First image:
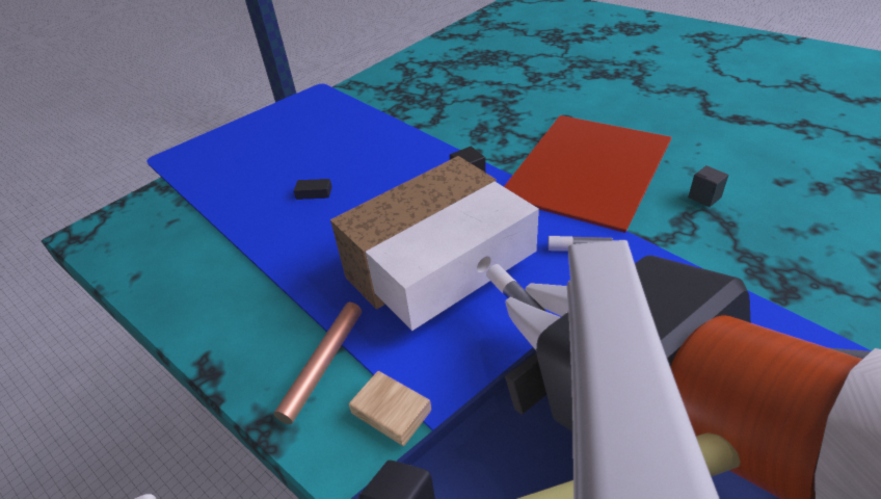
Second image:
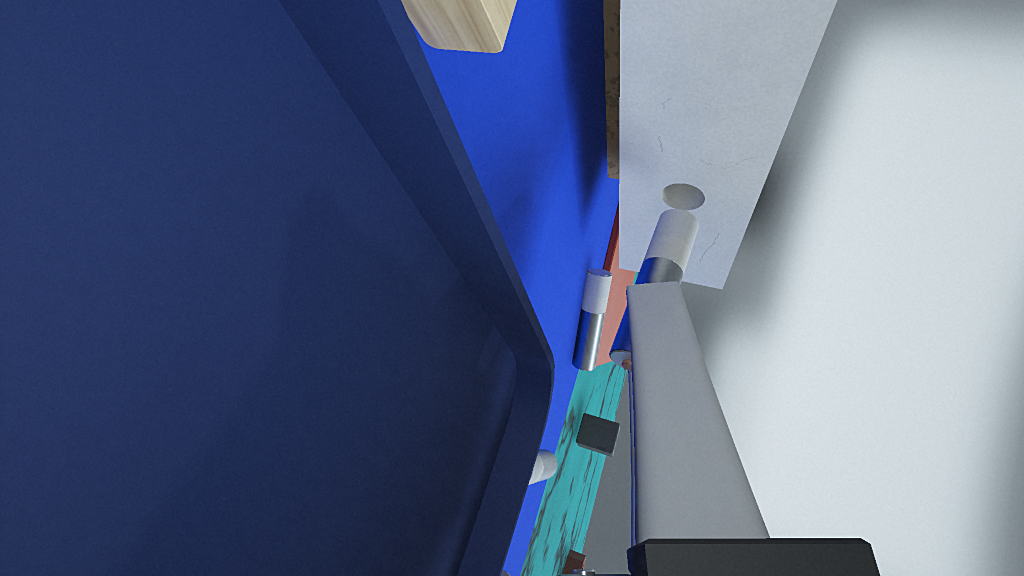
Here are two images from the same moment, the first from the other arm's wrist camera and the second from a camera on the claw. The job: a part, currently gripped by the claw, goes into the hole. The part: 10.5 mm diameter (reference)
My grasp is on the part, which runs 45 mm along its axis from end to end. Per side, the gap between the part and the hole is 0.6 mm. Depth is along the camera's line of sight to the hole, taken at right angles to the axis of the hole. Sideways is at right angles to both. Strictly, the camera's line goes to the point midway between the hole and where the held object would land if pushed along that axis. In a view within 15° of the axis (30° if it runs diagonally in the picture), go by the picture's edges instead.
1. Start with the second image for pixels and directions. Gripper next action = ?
Tilt the part's rear end 4° right and 5° away from the camera, pivoting on its leading end. Shift the part 1 mm left. Then guide it straight in.
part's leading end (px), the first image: (492, 270)
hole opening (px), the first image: (483, 264)
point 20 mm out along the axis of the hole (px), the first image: (506, 281)
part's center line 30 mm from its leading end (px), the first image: (524, 301)
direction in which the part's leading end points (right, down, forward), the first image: [-0.55, -0.58, 0.61]
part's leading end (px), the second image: (679, 221)
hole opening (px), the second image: (682, 197)
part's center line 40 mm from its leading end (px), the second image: (635, 347)
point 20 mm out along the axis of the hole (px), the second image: (667, 257)
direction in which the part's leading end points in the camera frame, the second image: [0.40, -0.80, 0.44]
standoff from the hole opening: 8 mm
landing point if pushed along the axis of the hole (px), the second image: (685, 197)
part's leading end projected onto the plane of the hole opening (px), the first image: (483, 263)
